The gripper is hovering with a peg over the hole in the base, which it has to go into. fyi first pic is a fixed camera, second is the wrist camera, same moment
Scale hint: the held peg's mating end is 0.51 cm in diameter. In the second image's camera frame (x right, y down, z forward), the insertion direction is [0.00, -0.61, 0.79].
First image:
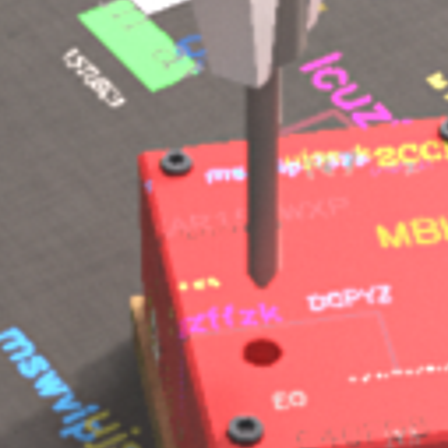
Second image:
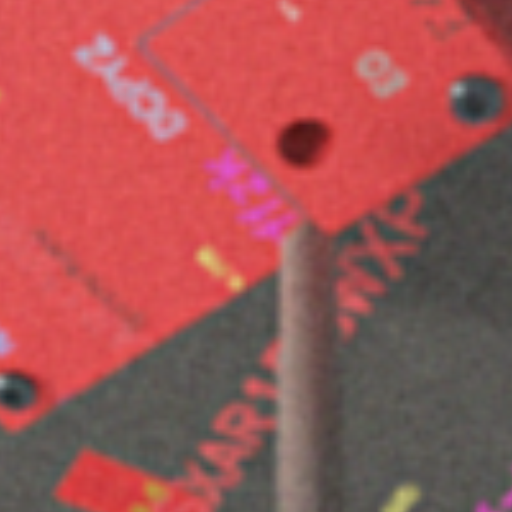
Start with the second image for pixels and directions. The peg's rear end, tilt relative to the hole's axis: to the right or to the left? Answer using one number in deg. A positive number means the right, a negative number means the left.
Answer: 0.0
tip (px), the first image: (261, 285)
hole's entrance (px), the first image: (261, 352)
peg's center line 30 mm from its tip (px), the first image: (262, 123)
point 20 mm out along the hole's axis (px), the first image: (262, 251)
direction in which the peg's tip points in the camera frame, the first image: [0.00, 0.76, 0.65]
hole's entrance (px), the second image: (307, 145)
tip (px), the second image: (308, 228)
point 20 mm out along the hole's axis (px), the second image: (309, 272)
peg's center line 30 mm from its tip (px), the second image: (312, 460)
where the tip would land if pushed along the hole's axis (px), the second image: (307, 145)
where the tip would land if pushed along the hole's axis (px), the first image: (261, 352)
